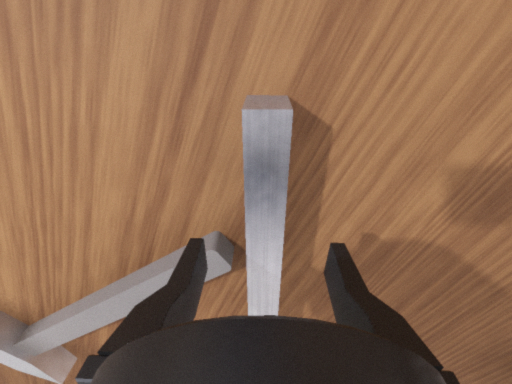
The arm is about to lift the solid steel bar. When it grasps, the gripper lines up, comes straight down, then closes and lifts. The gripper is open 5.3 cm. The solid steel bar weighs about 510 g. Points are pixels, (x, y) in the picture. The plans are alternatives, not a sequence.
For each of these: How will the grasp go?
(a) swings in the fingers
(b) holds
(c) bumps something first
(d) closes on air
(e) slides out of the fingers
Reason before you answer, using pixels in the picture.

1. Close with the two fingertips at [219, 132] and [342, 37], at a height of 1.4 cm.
Way in: clear.
The fingers overlap it by 1.2 cm from their tips.
They meet a corner or a slope.
That's too steep for friction to hold.
Answer: e

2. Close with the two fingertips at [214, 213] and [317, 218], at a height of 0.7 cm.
Way in: clear.
The fingers overlap it by 1.8 cm from their tips.
Width at the pads: 1.7 cm
Once gripped, the pads press on it head-on.
Weight: about 510 g
Center of mass: [264, 249], 1.8 cm horizontally from the middle of where it's gripped
The pads can hold that.
Answer: b

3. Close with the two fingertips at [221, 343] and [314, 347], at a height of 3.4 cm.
Way in: clear.
Between the pads: nothing. They close 0.9 cm short of it.
Answer: d

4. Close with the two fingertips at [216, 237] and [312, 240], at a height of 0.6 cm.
Way in: a finger hits the hammer at [214, 261].
Answer: c

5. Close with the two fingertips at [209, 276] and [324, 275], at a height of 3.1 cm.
Way in: clear.
Between the pads: nothing. They close 0.6 cm short of it.
Answer: d
